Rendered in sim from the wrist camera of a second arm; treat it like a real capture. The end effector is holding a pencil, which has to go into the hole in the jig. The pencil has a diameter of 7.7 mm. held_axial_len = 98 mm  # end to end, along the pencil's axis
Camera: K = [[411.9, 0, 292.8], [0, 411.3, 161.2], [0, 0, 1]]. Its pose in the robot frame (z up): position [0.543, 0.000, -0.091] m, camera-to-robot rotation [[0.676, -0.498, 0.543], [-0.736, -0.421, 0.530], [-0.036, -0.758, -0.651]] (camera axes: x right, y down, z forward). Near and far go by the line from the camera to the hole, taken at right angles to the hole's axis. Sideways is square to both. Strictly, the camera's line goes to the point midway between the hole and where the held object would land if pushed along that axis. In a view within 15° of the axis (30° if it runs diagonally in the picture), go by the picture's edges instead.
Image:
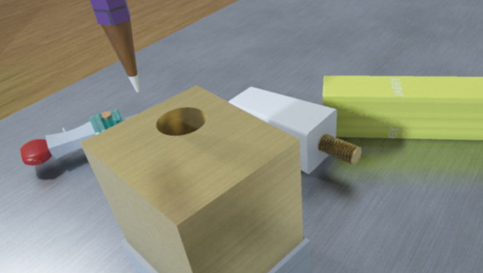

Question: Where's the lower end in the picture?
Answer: x=138, y=91
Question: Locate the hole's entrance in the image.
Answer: x=181, y=120
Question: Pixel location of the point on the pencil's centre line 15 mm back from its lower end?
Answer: x=119, y=33
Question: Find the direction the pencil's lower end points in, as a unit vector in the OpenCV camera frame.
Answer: [0.04, 0.76, 0.65]
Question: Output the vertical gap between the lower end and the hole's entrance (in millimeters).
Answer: 9.5
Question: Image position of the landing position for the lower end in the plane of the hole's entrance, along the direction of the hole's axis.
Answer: x=148, y=122
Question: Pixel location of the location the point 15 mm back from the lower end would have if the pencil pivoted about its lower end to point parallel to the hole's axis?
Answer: x=119, y=33
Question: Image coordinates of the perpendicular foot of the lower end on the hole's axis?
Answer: x=173, y=89
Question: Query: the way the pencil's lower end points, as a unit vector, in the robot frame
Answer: [0.00, 0.00, -1.00]
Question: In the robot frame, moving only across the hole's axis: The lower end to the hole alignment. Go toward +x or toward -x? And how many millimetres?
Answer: 6.1 mm +x
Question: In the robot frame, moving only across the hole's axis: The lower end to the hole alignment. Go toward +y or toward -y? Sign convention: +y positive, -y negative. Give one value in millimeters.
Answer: -6.5
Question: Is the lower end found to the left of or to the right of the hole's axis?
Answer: Left
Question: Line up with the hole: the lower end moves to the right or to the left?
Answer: Right
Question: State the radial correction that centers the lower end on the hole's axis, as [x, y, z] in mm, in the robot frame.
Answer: [6.1, -6.5, 0.0]
